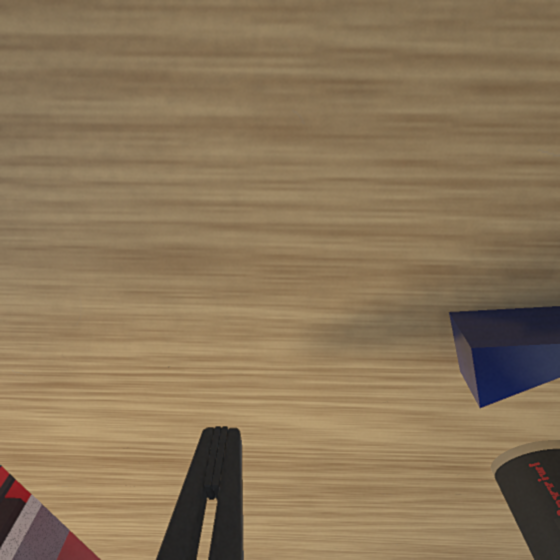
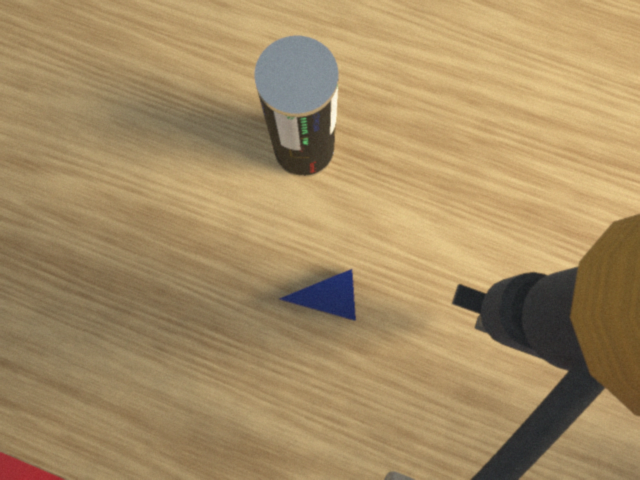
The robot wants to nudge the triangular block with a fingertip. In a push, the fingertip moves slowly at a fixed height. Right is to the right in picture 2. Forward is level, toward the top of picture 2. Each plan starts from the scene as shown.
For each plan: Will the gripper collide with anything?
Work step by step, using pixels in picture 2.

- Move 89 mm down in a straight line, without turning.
Path of the gripper's tip: [484, 325] to [455, 326]
Height above the table: 37 mm to -52 mm
After 39 mm, a finger hits the table at [469, 331].
Answer: Yes

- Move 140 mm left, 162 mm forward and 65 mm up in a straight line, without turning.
Path of the gripper's tip: [484, 325] to [296, 86]
Height above the table: 37 mm to 102 mm
After 175 mm, a finger hits the can at [325, 101].
Answer: Yes

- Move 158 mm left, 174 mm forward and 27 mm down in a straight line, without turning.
Path of the gripper's tip: [484, 325] to [281, 123]
Height above the table: 37 mm to 11 mm
After 145 mm, the body of the gripper hits the can at [299, 125].
Answer: Yes
